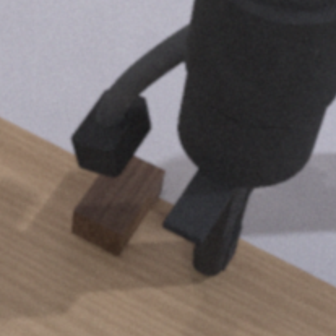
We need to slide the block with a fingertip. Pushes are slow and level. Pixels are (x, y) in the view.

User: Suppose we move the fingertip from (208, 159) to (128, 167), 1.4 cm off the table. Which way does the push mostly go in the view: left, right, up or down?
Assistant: left

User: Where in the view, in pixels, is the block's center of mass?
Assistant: (118, 201)

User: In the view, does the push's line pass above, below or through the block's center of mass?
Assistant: Above it

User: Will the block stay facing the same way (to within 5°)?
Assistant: No.
